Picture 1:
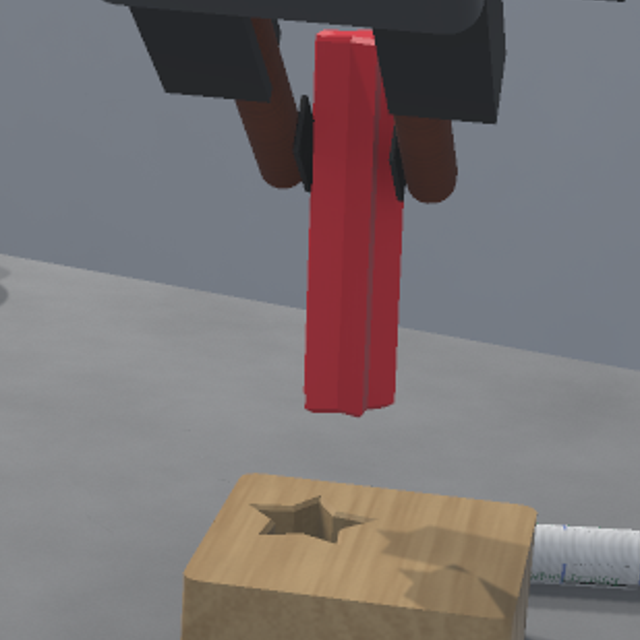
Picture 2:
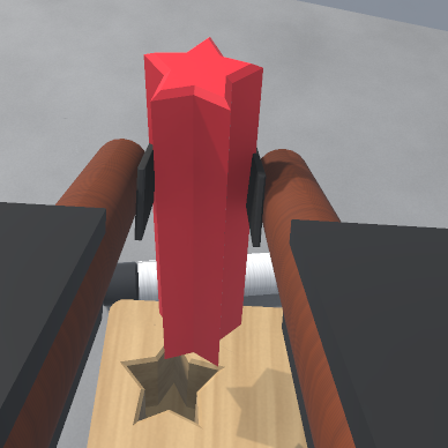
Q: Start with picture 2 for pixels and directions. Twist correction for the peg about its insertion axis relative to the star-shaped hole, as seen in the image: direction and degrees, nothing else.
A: counterclockwise 7°

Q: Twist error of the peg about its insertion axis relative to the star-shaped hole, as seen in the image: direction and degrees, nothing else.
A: clockwise 7°

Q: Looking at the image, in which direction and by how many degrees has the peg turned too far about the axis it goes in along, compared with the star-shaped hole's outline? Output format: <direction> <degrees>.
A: clockwise 7

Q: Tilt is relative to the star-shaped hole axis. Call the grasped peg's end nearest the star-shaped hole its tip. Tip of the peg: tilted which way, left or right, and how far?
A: 2° to the right

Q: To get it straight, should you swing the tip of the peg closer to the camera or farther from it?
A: farther

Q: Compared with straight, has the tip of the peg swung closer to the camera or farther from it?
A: closer

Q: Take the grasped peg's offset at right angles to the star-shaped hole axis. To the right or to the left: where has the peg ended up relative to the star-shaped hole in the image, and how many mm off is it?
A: To the right, 6.2 mm

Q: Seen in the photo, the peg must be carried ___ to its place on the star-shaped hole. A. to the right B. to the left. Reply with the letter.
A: B
